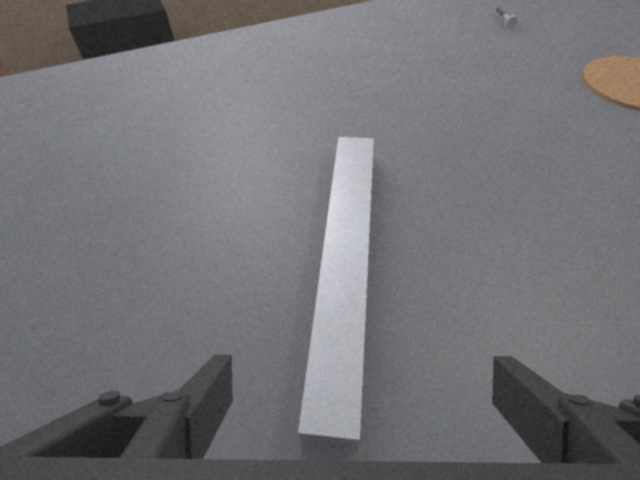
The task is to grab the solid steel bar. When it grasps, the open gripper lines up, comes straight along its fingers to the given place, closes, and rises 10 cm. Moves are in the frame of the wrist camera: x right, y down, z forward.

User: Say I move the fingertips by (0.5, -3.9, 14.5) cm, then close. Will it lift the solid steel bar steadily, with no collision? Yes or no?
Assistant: Yes

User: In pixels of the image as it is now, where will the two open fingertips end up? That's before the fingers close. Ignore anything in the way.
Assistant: (285, 248) and (410, 247)

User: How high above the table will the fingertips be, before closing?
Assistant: 1.1 cm
